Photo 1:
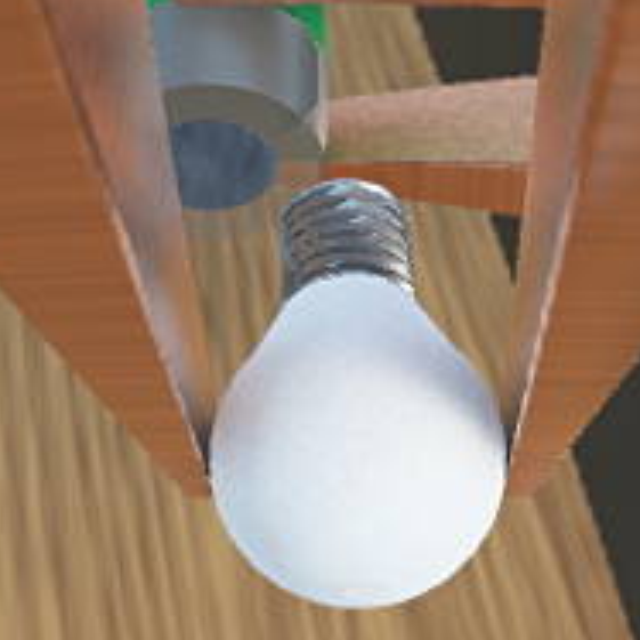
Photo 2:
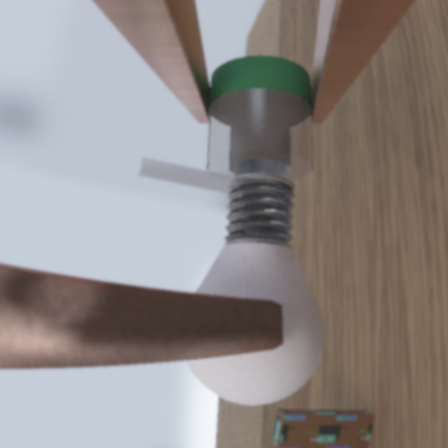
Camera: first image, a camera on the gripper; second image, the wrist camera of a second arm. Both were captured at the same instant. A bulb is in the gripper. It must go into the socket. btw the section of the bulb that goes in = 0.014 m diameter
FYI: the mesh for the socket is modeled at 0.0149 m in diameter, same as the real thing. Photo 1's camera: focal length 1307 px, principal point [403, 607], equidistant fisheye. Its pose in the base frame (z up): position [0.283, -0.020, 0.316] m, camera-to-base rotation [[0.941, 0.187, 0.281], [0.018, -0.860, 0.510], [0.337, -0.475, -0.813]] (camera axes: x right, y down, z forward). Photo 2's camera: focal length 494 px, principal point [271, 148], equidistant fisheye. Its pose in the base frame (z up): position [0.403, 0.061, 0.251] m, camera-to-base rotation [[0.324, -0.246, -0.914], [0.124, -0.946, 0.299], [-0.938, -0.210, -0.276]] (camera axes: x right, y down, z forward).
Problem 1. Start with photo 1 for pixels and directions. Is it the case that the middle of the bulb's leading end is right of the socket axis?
yes
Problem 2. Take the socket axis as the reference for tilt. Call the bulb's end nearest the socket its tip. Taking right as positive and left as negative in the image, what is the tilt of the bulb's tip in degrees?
-2°
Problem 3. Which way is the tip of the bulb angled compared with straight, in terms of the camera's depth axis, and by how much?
Away from the camera, 3°
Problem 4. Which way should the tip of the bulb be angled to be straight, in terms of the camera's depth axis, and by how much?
Toward the camera, 3°
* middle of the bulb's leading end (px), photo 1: [344, 221]
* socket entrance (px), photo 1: [209, 166]
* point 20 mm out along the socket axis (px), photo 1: [198, 310]
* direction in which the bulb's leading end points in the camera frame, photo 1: [-0.07, -0.89, 0.45]
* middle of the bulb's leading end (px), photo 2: [262, 183]
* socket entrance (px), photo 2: [259, 169]
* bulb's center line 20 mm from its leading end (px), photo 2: [256, 279]
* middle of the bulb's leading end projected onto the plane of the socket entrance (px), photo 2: [262, 147]
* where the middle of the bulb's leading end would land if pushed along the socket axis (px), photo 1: [344, 168]
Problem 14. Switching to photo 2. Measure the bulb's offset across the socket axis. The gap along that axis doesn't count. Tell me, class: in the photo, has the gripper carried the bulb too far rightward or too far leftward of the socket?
It has carried it too far rightward.
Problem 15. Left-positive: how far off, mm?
-0.6 mm
